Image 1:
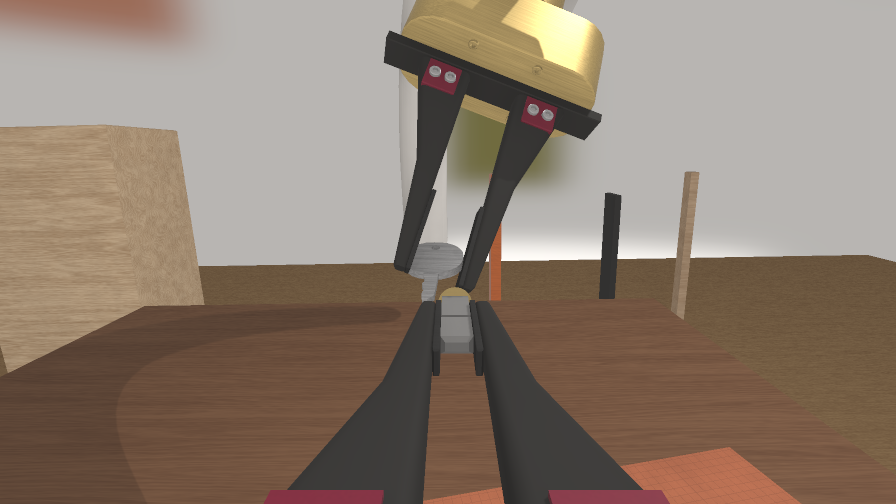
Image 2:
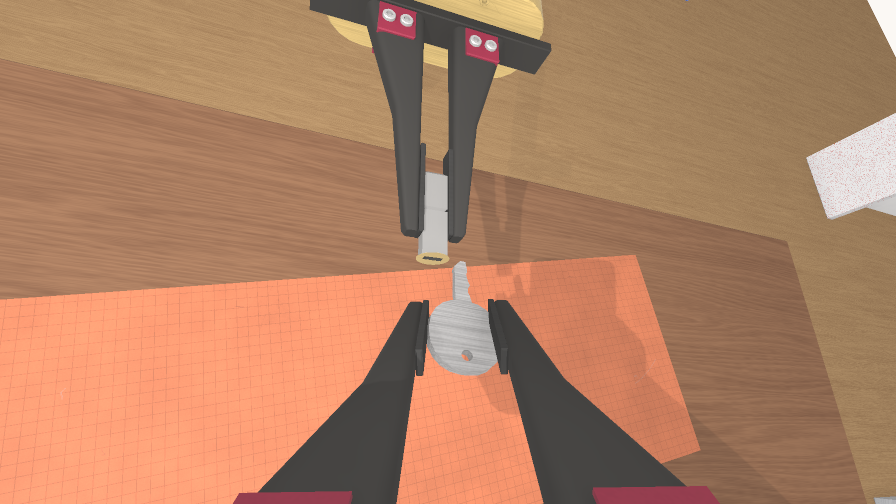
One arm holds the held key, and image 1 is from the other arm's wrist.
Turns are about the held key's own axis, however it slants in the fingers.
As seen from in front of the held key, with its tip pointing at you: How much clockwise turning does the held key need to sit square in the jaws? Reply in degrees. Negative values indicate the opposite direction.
20
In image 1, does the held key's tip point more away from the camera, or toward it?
toward
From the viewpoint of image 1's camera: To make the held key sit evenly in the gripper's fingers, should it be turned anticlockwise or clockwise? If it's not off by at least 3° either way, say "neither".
clockwise
